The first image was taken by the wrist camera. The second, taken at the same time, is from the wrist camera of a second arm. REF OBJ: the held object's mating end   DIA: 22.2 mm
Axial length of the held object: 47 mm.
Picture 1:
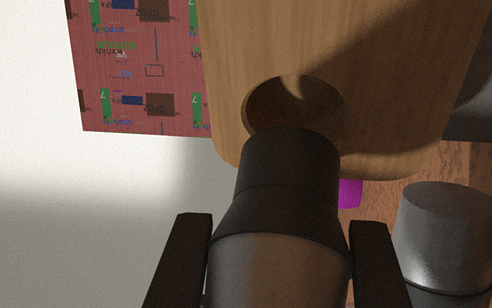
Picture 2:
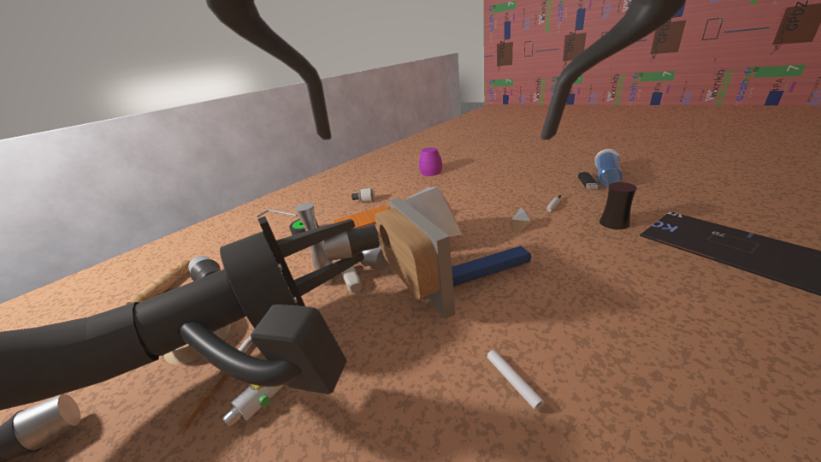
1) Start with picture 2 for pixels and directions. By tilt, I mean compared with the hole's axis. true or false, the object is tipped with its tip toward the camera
true
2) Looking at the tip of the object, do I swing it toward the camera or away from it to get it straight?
Away
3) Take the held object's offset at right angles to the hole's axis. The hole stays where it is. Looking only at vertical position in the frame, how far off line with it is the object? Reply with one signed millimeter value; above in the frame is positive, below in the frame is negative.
+4 mm
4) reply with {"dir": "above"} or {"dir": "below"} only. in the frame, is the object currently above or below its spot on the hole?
{"dir": "above"}
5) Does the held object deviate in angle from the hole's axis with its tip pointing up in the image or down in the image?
down
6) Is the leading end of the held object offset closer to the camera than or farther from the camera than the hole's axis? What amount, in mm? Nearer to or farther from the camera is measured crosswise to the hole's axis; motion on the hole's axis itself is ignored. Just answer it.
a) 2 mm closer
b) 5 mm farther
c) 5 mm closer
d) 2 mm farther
b
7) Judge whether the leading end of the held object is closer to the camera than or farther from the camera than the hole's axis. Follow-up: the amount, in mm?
farther, 5 mm
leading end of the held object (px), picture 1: (290, 154)
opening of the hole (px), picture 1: (295, 116)
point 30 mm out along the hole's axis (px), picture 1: (288, 230)
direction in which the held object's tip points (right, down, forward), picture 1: [0.14, -0.82, 0.56]
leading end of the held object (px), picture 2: (376, 235)
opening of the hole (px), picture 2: (385, 237)
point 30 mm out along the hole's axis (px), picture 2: (353, 248)
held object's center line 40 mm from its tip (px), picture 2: (333, 246)
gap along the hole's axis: 6 mm
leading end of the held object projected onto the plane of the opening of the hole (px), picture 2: (382, 233)
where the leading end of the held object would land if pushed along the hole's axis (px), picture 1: (291, 136)
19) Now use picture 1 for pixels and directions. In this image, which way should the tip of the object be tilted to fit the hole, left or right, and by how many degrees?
Left, 2 degrees
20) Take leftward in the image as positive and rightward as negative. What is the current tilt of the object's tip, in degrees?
-2°
